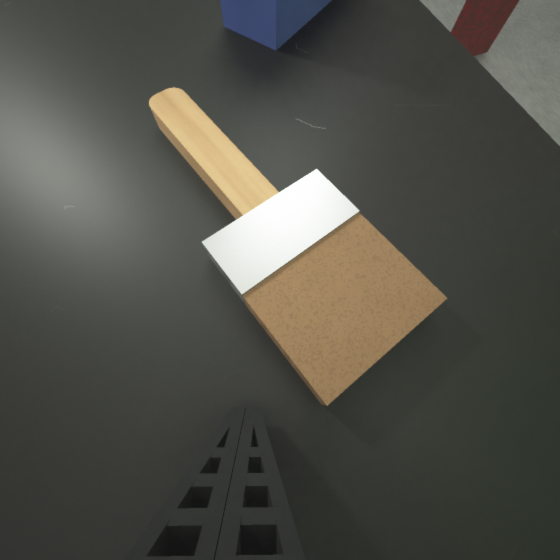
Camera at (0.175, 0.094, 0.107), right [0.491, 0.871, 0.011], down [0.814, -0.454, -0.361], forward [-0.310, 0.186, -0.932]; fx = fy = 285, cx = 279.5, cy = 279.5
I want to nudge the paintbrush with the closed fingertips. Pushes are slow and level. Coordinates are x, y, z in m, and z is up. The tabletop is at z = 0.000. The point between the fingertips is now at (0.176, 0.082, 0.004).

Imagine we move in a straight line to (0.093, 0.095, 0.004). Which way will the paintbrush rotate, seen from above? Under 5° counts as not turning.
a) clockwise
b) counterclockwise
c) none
c
